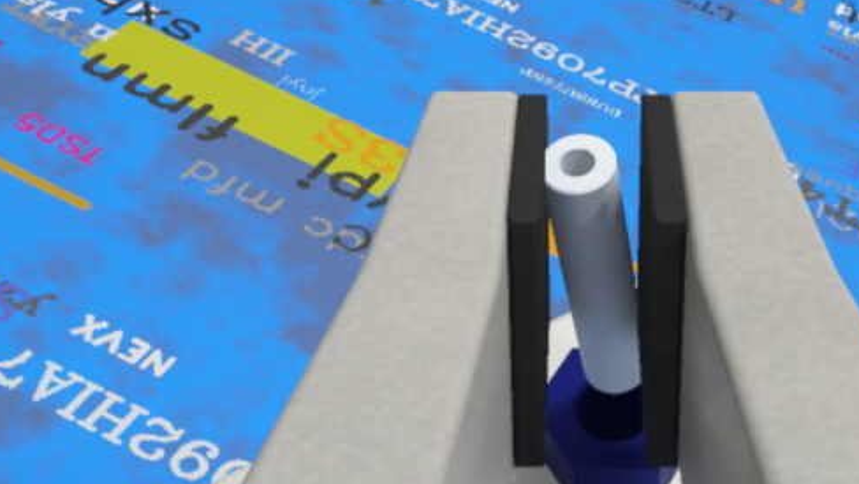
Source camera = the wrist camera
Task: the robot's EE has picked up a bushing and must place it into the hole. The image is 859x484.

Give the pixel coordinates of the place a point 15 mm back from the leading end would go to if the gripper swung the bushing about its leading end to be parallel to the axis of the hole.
[619, 259]
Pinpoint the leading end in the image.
[616, 364]
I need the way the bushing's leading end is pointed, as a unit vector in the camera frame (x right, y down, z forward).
[0.12, 0.67, 0.73]
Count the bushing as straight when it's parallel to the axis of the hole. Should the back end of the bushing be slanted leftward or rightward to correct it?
It should be slanted rightward.
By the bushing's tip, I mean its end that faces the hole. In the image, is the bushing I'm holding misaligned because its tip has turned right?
Yes
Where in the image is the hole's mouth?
[614, 405]
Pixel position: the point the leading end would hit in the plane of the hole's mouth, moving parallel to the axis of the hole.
[614, 403]
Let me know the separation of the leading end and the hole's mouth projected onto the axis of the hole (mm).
6.3
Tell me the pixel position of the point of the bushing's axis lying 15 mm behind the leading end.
[598, 270]
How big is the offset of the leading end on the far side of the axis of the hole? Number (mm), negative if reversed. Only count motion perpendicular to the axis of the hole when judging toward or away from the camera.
0.2
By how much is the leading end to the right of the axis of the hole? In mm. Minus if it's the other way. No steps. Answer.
0.0
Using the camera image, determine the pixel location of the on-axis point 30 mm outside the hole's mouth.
[620, 192]
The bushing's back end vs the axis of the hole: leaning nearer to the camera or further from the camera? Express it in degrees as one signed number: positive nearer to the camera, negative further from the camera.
4.4
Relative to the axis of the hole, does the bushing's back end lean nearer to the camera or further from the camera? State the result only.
Nearer
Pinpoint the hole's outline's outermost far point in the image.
[615, 374]
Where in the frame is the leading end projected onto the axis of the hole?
[615, 366]
